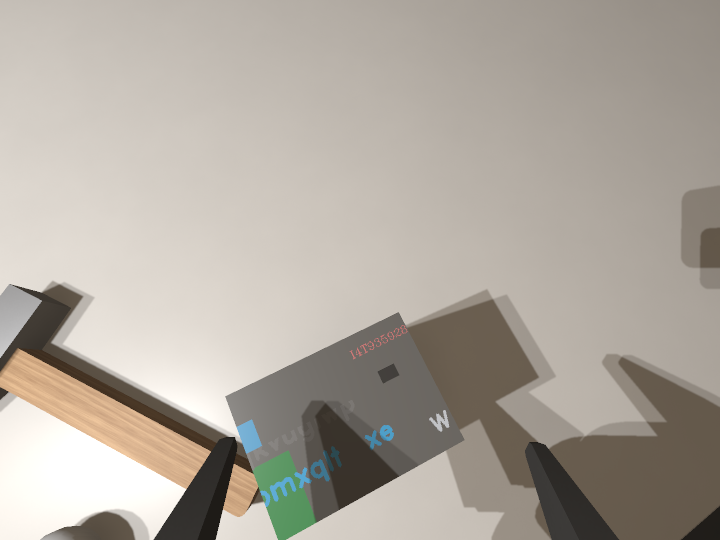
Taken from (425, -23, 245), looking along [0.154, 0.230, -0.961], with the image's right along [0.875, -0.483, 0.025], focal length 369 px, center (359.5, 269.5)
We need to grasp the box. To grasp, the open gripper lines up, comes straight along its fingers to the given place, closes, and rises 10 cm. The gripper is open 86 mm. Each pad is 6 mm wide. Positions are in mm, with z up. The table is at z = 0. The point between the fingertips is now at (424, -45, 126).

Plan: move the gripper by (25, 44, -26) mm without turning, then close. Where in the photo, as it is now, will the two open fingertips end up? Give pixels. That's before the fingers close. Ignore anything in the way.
(268, 293) and (482, 298)

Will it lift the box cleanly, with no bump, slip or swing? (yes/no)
no

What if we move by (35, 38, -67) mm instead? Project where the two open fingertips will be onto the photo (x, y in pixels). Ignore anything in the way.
(309, 310) and (478, 314)

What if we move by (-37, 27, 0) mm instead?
(82, 419) and (373, 424)

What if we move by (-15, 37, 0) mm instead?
(142, 352) and (419, 357)

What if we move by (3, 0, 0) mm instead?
(244, 436) and (534, 441)

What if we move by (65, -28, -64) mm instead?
(429, 401) and (610, 405)

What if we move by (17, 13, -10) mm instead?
(275, 371) and (530, 376)

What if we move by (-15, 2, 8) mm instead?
(173, 468) and (493, 472)
